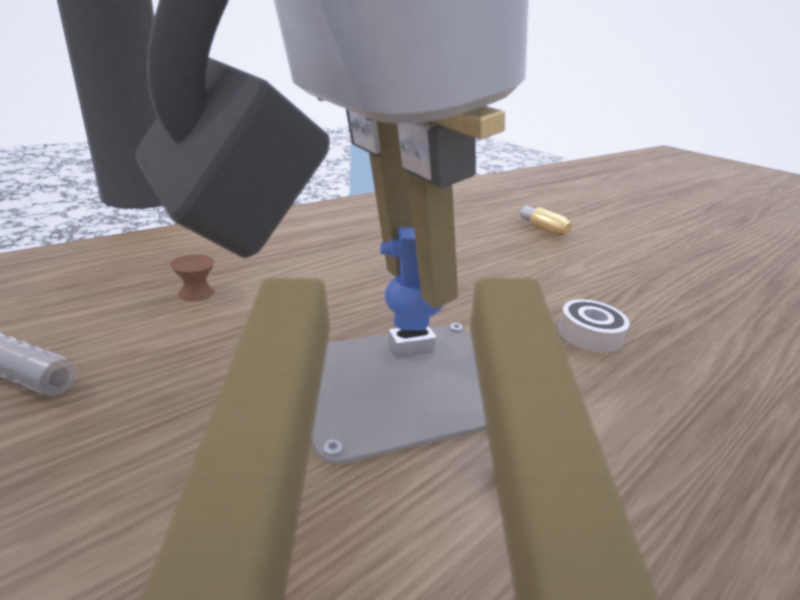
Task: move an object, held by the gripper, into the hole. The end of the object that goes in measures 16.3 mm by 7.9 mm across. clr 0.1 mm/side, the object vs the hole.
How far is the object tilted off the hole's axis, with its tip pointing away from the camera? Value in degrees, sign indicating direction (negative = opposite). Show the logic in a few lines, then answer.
If it were straight, the object would be seen about 58° from end-on
It's seen about 57° from end-on
Its tail end leans 58 - 57 = 1° closer to the camera, so its tip points farther from the camera
=> 1

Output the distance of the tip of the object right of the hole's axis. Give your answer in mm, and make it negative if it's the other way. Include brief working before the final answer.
Tip at (410, 325), hole at (412, 332)
Gap along the axis ≈ 8.8 mm
Pushed straight in, it lands at (409, 341)
Its miss has a component of 2.7 px left
Scale that way ≈ 2.13 px/mm
Offset = 2.7 / 2.13 = 1.3 mm
=> -1.3

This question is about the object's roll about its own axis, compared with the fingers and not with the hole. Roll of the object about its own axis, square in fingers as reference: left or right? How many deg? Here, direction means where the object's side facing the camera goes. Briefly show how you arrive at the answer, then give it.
Across its tip, its midline runs from (394, 324) to (427, 325)
Square in the fingers, that would run from (396, 328) to (424, 321)
So it's rolled about 24° left
=> 24° left

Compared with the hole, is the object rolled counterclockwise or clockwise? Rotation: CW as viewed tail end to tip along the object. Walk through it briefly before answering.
Across its tip, its midline runs from (394, 324) to (427, 325)
Matched to the hole, that would run from (395, 327) to (426, 323)
So it's rolled about 13° clockwise
=> Clockwise

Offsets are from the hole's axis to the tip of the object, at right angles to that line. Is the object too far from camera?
No

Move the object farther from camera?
Yes

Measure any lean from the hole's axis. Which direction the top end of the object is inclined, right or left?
It is inclined to the right.
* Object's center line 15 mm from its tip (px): (415, 296)
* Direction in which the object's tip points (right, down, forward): [-0.12, 0.85, 0.51]
